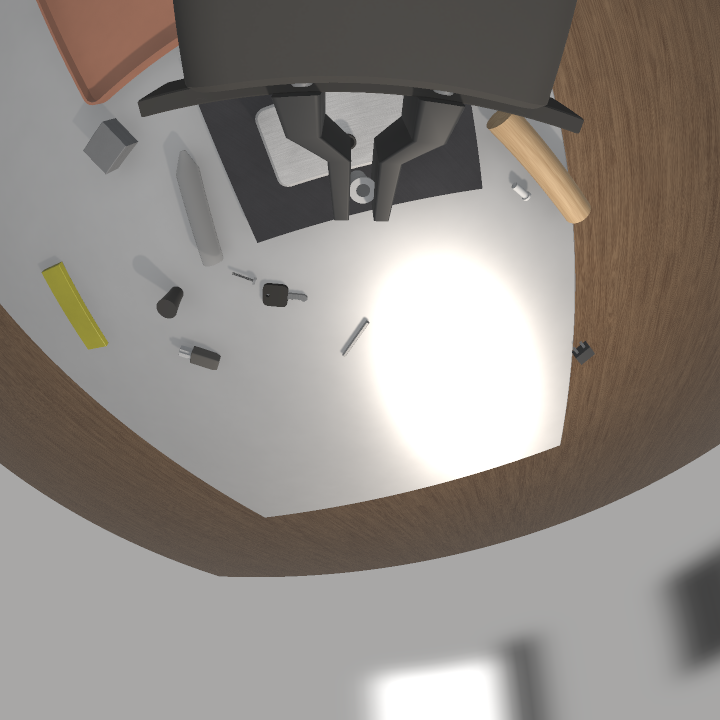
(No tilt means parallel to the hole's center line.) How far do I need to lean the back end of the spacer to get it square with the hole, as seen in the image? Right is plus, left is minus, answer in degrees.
-4°

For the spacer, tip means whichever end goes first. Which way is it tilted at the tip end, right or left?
left

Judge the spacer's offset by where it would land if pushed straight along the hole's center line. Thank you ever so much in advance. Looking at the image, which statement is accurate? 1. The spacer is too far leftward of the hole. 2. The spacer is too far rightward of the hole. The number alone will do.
2

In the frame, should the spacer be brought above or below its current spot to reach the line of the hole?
Above

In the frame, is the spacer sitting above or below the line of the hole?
Below
